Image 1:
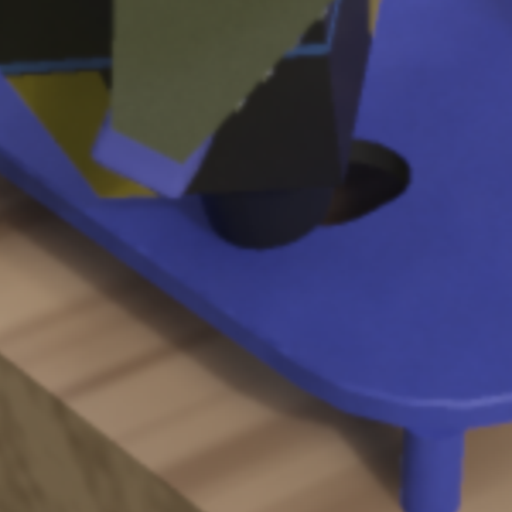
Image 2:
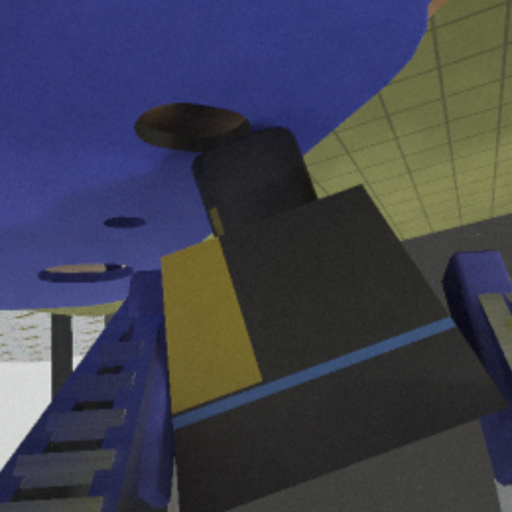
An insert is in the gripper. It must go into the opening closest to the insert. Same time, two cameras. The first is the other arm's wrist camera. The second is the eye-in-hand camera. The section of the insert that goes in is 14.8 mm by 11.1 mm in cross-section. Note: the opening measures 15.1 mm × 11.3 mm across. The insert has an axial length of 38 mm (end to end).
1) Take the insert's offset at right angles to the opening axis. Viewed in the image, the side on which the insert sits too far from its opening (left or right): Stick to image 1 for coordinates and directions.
Left

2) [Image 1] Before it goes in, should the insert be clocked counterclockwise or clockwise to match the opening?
clockwise

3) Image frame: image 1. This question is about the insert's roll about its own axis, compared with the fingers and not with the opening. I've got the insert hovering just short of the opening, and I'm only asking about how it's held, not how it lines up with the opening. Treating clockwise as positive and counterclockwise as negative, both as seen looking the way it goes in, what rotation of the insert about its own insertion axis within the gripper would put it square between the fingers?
3°

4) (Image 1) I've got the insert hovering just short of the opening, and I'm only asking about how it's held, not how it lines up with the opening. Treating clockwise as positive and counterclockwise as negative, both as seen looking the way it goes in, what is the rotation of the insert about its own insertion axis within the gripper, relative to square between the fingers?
-3°

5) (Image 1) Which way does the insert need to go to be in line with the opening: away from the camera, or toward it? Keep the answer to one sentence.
It needs to go away from the camera.

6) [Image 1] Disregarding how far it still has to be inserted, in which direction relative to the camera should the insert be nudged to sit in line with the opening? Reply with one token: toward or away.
away

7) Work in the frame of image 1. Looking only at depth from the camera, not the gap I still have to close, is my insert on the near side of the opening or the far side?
It's on the near side.

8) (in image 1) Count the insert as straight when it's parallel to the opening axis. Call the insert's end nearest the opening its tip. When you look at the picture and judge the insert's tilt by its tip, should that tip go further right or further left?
The tip should go further left.

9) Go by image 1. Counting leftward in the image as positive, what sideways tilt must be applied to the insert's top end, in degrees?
-13°

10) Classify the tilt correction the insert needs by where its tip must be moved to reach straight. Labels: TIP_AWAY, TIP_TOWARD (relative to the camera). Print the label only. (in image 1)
TIP_TOWARD

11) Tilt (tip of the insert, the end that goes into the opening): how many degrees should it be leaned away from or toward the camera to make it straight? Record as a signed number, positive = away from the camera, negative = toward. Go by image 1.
-8°

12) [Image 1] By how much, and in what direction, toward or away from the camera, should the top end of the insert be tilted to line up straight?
8° away from the camera
